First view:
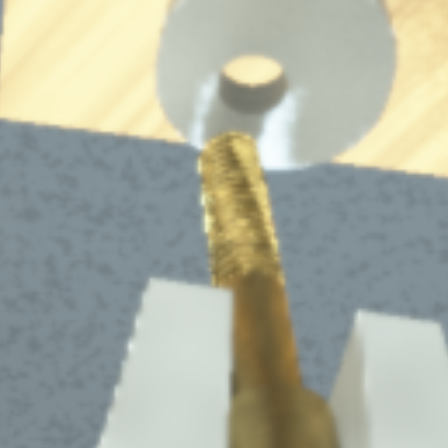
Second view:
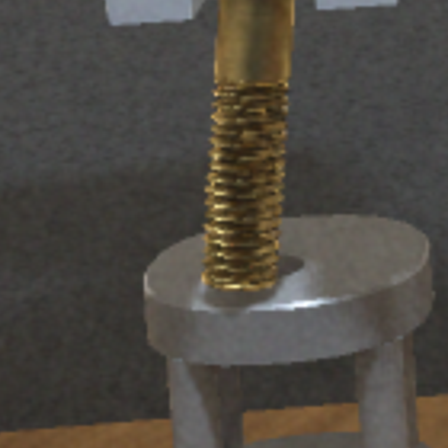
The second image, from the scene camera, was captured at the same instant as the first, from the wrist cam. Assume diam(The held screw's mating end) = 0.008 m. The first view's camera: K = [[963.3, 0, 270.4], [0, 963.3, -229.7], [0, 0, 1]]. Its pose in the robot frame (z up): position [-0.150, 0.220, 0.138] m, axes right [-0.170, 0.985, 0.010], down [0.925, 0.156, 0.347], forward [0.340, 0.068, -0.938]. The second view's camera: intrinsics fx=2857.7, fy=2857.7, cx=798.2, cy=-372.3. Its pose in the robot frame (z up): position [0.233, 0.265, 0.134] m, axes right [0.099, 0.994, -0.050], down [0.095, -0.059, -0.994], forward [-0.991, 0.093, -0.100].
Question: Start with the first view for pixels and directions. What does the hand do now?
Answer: Tilt the held screw's rear end 7 degrees to the left, pivoting on its leading end. Move the held screw 3 mm to the right and 9 mm toward the viewer. Then slide it straight in.

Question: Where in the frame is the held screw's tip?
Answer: [229, 155]

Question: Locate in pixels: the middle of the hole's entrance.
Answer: [252, 86]

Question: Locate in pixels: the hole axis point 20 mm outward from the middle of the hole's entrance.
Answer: [250, 207]

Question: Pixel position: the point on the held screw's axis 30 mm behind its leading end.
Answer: [260, 367]

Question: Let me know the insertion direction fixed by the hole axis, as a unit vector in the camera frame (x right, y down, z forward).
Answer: [-0.01, -0.35, 0.94]

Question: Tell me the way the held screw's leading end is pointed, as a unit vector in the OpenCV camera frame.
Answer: [-0.14, -0.33, 0.93]

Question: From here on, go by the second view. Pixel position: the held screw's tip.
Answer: [239, 281]

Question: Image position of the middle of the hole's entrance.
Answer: [261, 268]

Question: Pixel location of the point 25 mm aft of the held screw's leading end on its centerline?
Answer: [254, 44]

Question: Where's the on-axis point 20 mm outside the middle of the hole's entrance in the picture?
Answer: [248, 86]

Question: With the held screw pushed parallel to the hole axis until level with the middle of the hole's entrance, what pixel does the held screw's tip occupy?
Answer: [240, 298]

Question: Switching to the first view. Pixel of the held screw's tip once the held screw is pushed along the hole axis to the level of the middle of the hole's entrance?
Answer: [230, 145]
